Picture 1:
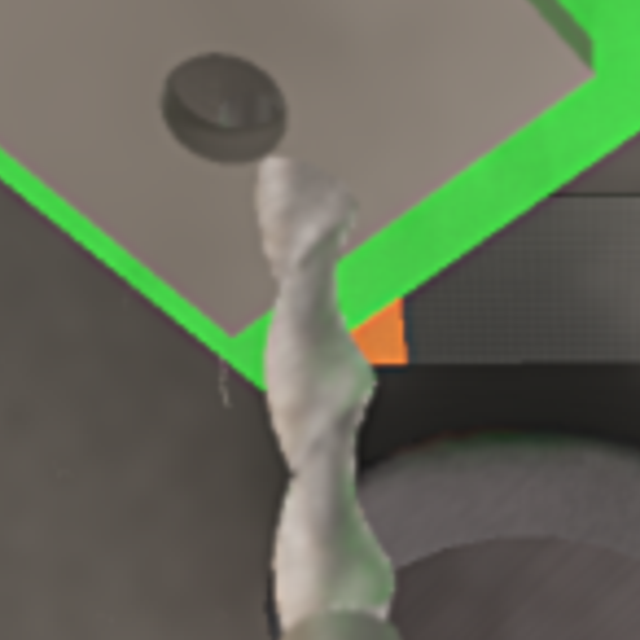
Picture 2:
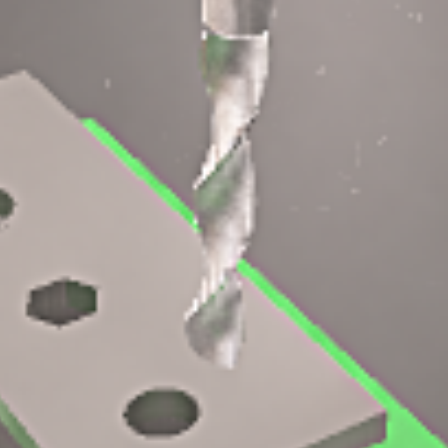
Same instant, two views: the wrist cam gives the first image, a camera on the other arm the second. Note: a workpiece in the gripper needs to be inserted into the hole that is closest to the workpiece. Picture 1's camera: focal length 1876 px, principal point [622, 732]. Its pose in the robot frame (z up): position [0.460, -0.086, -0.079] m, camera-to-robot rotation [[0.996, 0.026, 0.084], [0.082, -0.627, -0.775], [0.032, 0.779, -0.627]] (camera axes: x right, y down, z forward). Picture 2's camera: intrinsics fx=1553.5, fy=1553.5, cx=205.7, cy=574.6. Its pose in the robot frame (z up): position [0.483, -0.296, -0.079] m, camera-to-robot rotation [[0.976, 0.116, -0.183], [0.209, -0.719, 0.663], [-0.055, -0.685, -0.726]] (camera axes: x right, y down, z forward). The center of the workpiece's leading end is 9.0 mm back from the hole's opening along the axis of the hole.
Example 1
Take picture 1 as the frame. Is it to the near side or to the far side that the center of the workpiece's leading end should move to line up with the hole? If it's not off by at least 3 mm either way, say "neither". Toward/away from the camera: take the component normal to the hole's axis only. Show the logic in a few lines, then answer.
Picture 1: leading end at [306, 182], hole at [224, 110]
Picture 2: leading end at [212, 352], hole at [161, 412]
Let g be the gap along the axis, d the offset away from picture 1's camera, and s the offset to the right in picture 1
s ≈ 6.1 mm
In picture 1 it looks 3.3 mm out along the axis: 0.56 g + 0.83 d - 0.03 s = 3.3
In picture 2 it looks 6.1 mm out along the axis: 0.76 g - 0.57 d - 0.3 s = 6.1
Solving: g = 9.0 mm, d = -1.9 mm
So: neither

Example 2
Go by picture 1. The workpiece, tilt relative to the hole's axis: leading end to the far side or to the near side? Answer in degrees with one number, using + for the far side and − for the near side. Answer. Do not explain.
0

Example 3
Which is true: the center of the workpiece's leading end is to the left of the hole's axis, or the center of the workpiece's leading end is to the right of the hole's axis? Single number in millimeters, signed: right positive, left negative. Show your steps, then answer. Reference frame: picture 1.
Leading end at [306, 182], hole at [224, 110]
Gap along the axis ≈ 9.0 mm
Pushed straight in, it lands at [315, 106]
Its miss has a component of 89.6 px right
Scale that way ≈ 14.63 px/mm
Offset = 89.6 / 14.63 = 6.1 mm
So: 6.1

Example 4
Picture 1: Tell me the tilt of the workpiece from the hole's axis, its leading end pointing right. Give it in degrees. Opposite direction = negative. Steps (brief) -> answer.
Leading end at [306, 182]
30 mm back along its center line: [329, 504]
If it were straight, that would be at [267, 493]
The difference has a component of 63.3 px right
At about 17.64 px/mm, that's 63.3 / 17.64 = 3.6 mm
Its back end leans asin(3.6 / 30) = 7° that way, so its leading end points left
So: -7
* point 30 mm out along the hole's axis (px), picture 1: [174, 394]
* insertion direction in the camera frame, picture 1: [-0.03, -0.78, 0.63]
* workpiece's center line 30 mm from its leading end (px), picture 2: [229, 119]
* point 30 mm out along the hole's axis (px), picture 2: [139, 189]
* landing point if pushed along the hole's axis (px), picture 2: [216, 413]

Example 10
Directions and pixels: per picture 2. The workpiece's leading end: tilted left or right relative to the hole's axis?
left

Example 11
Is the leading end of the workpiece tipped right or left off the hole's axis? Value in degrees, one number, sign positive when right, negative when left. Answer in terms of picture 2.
-6
